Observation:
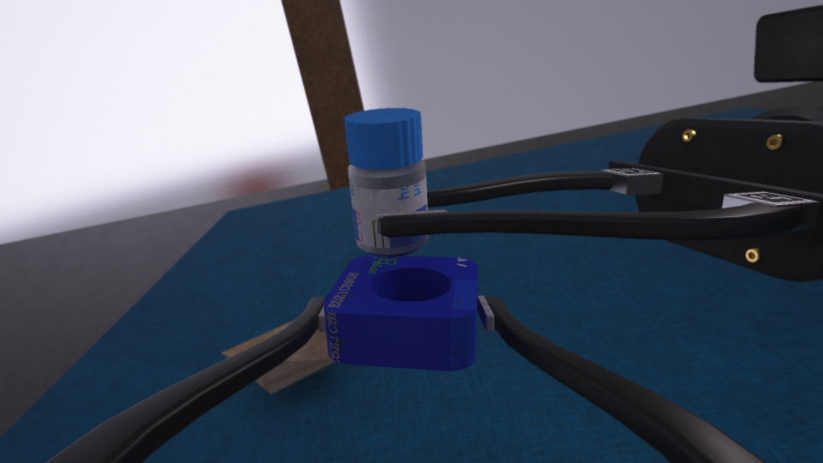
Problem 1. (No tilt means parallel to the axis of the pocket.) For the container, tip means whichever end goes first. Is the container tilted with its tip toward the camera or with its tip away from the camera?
It's tilted 6° with its tip away from the camera.

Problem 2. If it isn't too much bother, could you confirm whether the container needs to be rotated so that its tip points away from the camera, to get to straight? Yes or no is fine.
No

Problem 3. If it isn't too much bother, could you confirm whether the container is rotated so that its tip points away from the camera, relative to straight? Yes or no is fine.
Yes

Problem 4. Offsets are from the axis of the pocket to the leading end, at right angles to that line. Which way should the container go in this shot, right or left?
It should go right.

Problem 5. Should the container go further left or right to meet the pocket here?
right

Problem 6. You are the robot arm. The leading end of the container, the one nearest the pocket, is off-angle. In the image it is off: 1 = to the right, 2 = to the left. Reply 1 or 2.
1

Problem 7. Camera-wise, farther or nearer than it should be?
Farther

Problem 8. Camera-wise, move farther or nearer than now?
Nearer

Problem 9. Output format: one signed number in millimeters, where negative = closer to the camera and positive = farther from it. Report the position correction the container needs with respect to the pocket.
-3.5
